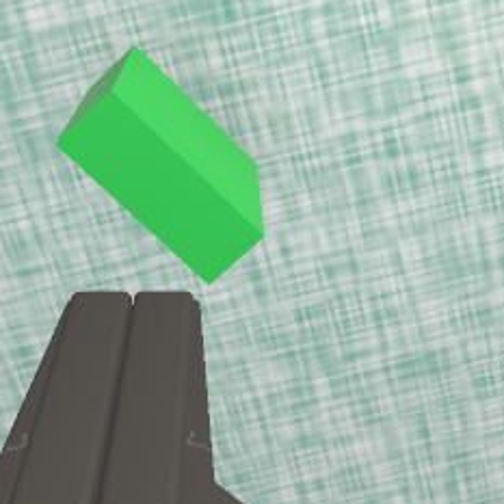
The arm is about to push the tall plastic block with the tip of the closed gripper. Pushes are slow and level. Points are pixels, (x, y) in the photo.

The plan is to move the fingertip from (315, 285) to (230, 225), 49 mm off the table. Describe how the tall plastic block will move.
It slides along with almost no turn.
